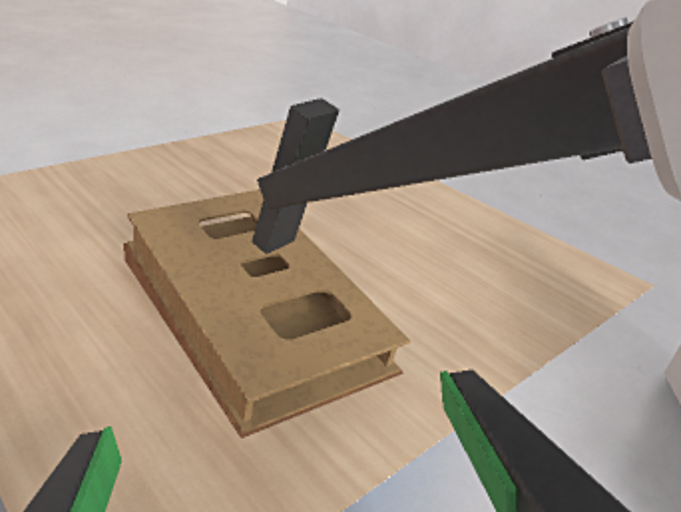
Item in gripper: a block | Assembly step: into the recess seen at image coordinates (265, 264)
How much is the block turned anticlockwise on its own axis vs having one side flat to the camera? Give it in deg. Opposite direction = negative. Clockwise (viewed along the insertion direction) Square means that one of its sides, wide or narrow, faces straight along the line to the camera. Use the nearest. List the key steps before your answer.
Across its leading end, its midline runs from [265, 234] to [281, 247]
Square to the camera, that would run from [262, 238] to [284, 244]
So it's rolled about 34° clockwise
So: -34
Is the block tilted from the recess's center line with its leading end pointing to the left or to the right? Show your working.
Leading end at [273, 241]
50 mm back along its center line: [308, 129]
If it were straight, that would be at [291, 122]
The difference has a component of 17.7 px to the right
At about 2.94 px/mm, that's 17.7 / 2.94 = 6.0 mm
Its back end leans asin(6.0 / 50) = 7° that way, so its leading end points to the left
So: left
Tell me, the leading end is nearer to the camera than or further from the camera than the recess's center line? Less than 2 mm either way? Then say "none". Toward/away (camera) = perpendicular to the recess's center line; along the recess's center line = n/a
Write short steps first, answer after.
Leading end at [273, 241], recess at [265, 264]
Gap along the axis ≈ 29.1 mm
Pushed straight in, it lands at [264, 297]
Its miss has a component of 32.7 px nearer to the camera
Scale that way ≈ 1.44 px/mm
Offset = 32.7 / 1.44 = 22.7 mm
So: nearer
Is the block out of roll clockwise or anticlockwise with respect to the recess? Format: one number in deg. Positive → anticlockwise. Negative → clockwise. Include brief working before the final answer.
Across its leading end, its midline runs from [265, 234] to [281, 247]
Matched to the recess, that would run from [267, 234] to [278, 248]
So it's rolled about 16° anticlockwise
So: 16
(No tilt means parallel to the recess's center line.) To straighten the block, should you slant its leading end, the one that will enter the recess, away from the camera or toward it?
toward
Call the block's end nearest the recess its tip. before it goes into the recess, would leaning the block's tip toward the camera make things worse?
no
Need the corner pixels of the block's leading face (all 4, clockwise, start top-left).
[250, 241], [279, 228], [295, 241], [266, 255]
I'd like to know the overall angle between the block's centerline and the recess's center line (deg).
8°
